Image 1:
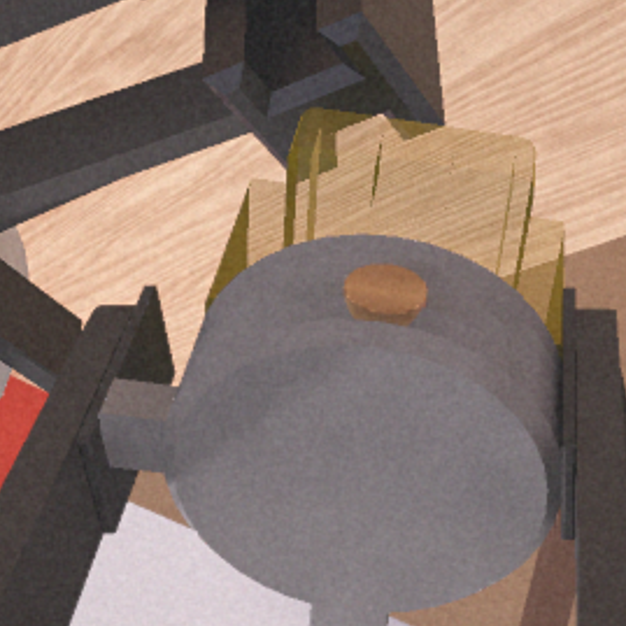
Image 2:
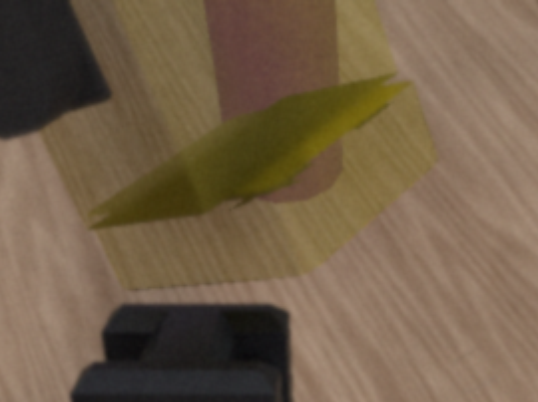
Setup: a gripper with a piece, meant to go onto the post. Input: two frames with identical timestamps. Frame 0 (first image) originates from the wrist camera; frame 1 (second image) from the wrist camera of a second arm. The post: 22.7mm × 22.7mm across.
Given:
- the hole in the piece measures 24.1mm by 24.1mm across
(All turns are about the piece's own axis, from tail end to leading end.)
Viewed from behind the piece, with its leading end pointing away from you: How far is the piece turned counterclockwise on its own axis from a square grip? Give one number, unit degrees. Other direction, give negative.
-9

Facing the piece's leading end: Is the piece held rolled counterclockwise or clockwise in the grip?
counterclockwise
